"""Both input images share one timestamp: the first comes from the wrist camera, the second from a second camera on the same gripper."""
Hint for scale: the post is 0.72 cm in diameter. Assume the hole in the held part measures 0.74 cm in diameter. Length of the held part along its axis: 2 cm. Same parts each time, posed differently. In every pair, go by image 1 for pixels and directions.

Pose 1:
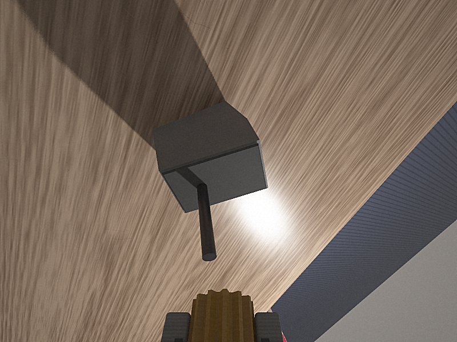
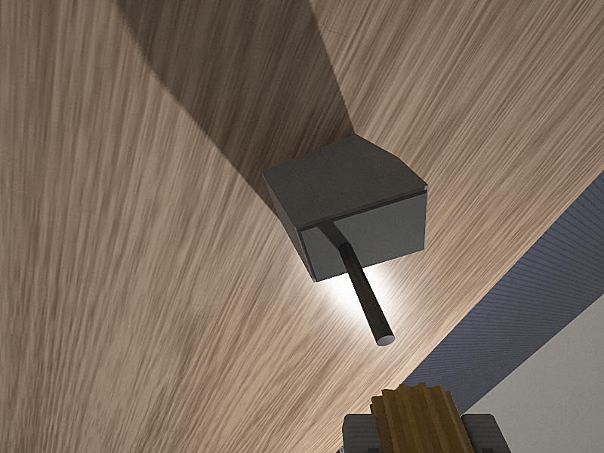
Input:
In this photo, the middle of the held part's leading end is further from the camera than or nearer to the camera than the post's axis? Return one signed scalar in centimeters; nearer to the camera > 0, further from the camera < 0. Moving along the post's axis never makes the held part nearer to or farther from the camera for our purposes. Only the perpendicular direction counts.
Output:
-1.18
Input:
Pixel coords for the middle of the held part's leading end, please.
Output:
(222, 302)

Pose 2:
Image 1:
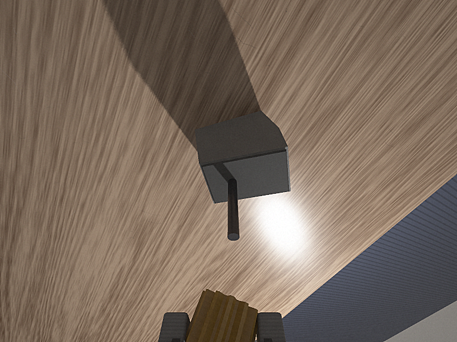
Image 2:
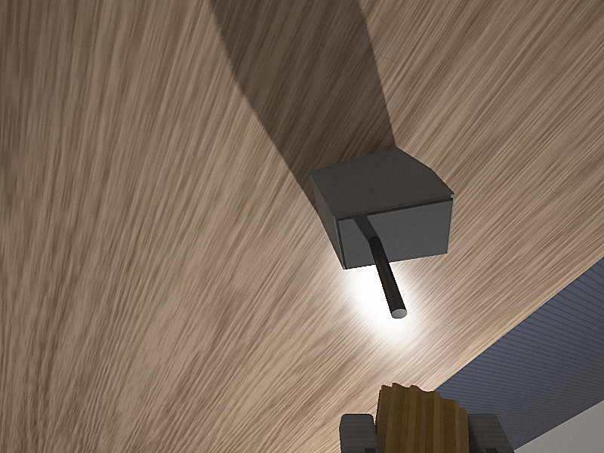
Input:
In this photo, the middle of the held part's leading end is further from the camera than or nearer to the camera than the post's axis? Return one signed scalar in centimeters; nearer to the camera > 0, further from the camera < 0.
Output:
-0.23
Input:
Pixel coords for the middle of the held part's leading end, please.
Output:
(230, 303)
